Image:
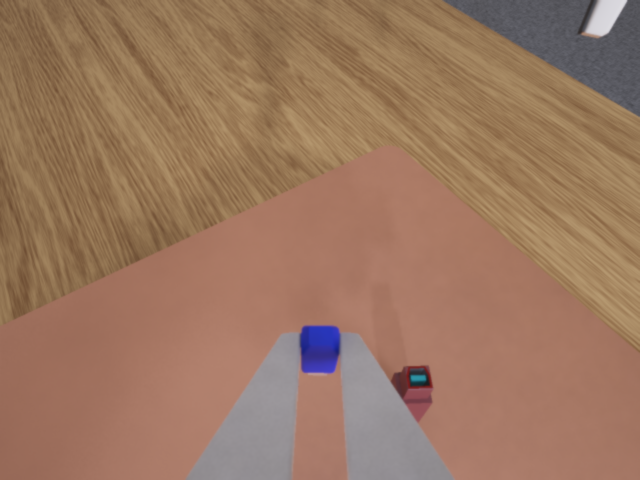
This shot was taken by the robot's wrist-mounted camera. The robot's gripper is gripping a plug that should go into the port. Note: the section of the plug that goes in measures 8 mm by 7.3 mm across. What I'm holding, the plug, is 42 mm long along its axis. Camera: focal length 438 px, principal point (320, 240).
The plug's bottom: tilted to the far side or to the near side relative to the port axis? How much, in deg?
6° to the far side
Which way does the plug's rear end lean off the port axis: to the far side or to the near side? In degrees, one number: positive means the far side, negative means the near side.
-6
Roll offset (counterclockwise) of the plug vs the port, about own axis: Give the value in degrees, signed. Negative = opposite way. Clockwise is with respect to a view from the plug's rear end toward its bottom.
-2
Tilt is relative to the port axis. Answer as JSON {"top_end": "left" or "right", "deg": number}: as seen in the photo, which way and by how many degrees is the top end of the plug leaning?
{"top_end": "right", "deg": 3}
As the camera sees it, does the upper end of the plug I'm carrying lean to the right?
Yes
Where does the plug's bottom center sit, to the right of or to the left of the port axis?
Left
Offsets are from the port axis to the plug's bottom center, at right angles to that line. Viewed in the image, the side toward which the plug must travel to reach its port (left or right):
Right
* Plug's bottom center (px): (317, 366)
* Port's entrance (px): (418, 377)
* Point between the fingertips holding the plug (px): (320, 336)
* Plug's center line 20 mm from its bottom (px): (318, 353)
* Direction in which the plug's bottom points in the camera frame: [-0.03, 0.50, 0.86]
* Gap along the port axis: 6.6 mm
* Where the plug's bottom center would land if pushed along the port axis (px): (317, 372)
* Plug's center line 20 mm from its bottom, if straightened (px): (318, 347)
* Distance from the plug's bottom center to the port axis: 44.3 mm
